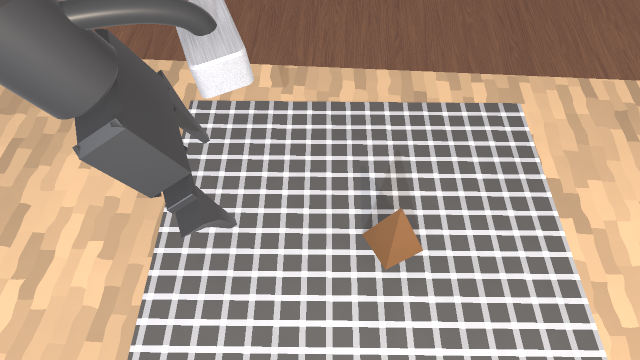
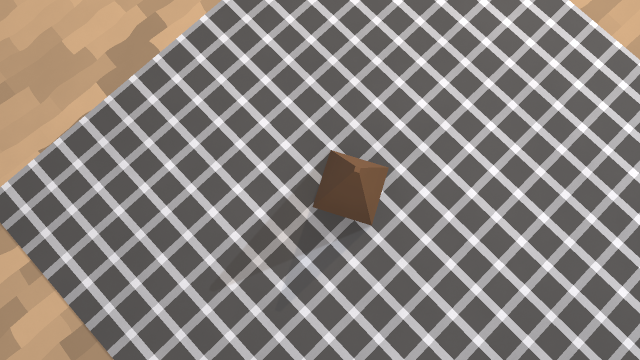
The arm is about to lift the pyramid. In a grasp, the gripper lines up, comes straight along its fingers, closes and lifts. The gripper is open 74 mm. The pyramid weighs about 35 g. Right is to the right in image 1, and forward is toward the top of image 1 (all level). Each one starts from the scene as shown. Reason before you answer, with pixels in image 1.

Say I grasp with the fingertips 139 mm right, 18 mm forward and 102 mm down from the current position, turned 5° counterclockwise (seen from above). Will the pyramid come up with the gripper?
Open fingertips: (371, 198) and (414, 261)
Their height above the table: 29 mm
Way in: clear.
The fingers overlap it by 13 mm from their tips.
Width at the pads: 22 mm
Once gripped, the pads press on it about 20° from head-on.
Weight: about 35 g
Center of mass: (394, 234)
The pads can hold that.
Answer: Yes.

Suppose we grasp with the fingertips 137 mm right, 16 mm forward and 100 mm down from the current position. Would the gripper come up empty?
Open fingertips: (373, 198) and (409, 264)
Their height above the table: 31 mm
Way in: clear.
The fingers overlap it by 9 mm from their tips.
Width at the pads: 21 mm
Once gripped, the pads press on it about 20° from head-on.
Weight: about 35 g
Center of mass: (394, 234)
The pads can hold that.
Answer: No.

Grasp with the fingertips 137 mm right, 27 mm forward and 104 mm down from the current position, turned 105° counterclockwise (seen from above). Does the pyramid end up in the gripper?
Open fingertips: (357, 242) and (418, 202)
Their height above the table: 27 mm
Way in: clear.
The fingers overlap it by 32 mm from their tips.
Width at the pads: 24 mm
Once gripped, the pads press on it about 20° from head-on.
Weight: about 35 g
Center of mass: (394, 234)
The pads can hold that.
Answer: Yes

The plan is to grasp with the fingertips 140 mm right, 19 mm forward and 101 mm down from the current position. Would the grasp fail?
Open fingertips: (376, 196) and (412, 261)
Their height above the table: 30 mm
Way in: clear.
The fingers overlap it by 15 mm from their tips.
Width at the pads: 22 mm
Once gripped, the pads press on it about 20° from head-on.
Weight: about 35 g
Center of mass: (394, 234)
The pads can hold that.
Answer: No
